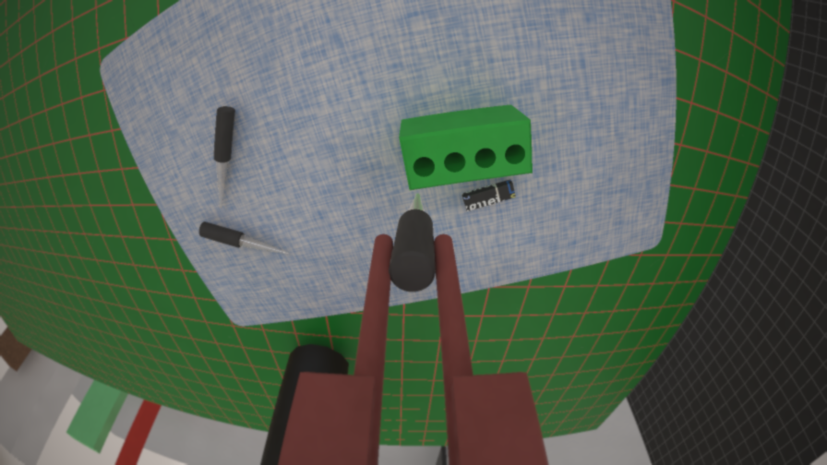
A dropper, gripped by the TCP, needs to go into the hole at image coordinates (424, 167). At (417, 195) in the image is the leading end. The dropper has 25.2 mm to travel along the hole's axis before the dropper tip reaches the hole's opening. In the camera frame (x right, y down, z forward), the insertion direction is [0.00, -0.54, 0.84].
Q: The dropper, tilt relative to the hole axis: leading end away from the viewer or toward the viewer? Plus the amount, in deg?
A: Away, 10°
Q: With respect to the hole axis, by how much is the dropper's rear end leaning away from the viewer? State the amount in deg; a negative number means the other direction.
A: -10
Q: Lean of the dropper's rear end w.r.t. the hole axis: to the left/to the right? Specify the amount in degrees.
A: Left, 1°
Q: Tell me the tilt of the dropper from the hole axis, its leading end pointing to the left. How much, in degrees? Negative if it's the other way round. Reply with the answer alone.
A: -1
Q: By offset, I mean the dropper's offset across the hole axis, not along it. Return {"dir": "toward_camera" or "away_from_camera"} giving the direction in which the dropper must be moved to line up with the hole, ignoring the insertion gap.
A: {"dir": "toward_camera"}
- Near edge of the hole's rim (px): (423, 156)
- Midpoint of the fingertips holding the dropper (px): (413, 243)
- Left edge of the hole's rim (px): (413, 167)
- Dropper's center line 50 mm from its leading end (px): (415, 226)
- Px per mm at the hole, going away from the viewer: 1.5
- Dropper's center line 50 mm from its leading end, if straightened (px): (419, 244)
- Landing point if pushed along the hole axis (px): (417, 177)
